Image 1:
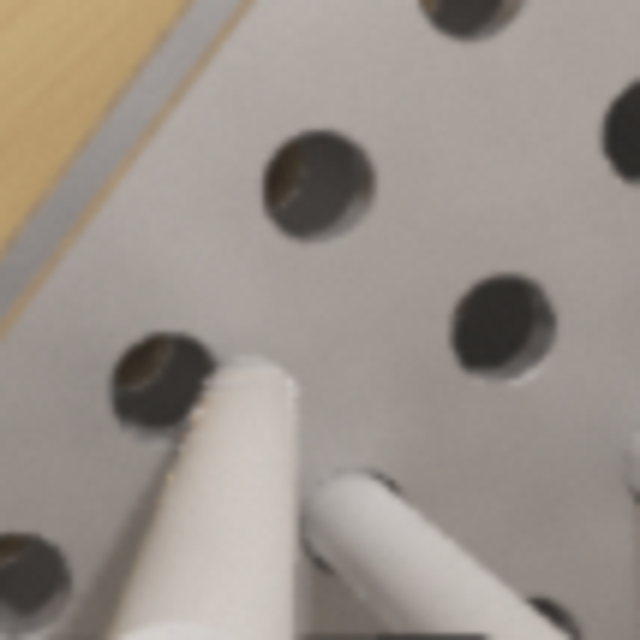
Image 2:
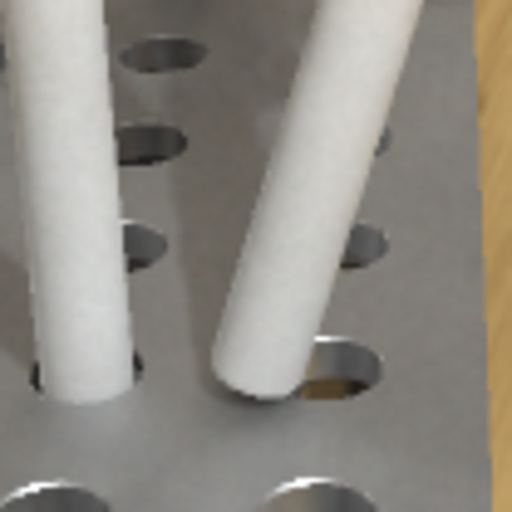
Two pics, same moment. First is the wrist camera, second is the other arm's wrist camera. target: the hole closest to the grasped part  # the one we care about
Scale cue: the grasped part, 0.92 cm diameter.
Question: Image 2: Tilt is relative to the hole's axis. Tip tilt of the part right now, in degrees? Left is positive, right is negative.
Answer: +19°
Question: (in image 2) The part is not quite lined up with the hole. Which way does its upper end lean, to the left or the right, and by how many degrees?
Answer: To the right, 19°
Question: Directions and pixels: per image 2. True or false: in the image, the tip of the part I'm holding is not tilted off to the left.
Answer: False
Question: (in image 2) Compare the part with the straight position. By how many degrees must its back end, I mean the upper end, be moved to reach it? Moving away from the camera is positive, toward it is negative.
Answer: -6°
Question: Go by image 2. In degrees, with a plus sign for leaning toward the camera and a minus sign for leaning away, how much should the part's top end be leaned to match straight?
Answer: +6°
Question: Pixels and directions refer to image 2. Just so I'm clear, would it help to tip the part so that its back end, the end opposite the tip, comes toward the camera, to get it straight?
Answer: Yes
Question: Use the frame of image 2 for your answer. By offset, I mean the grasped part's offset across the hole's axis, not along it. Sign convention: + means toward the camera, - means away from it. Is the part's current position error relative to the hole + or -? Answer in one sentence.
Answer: The error is +.
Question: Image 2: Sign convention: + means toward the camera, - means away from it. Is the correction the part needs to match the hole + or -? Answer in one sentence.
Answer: The correction is -.
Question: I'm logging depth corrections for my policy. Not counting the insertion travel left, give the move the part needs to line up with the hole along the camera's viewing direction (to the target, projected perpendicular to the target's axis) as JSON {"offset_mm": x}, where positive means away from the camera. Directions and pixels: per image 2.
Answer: {"offset_mm": 2.9}
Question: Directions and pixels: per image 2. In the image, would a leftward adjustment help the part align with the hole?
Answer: No
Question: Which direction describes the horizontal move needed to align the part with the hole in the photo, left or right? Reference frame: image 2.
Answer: Right
